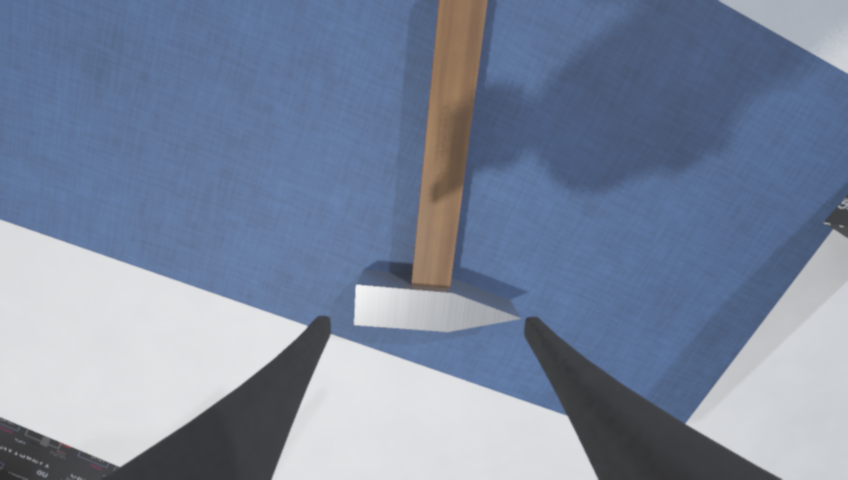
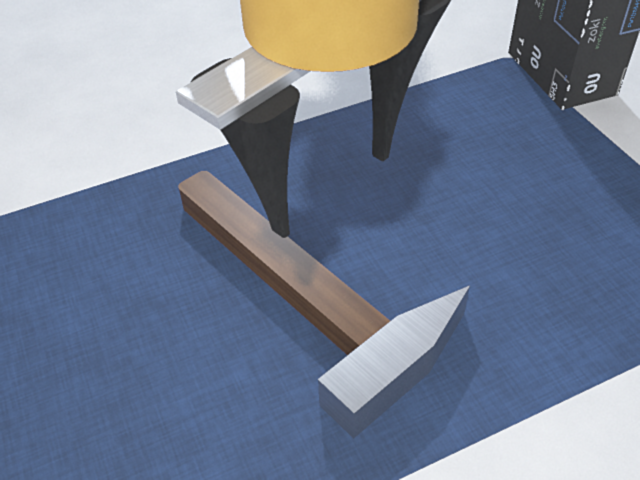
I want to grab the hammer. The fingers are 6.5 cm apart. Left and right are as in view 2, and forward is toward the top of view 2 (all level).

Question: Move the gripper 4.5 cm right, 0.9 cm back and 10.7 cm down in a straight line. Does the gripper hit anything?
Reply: Yes.
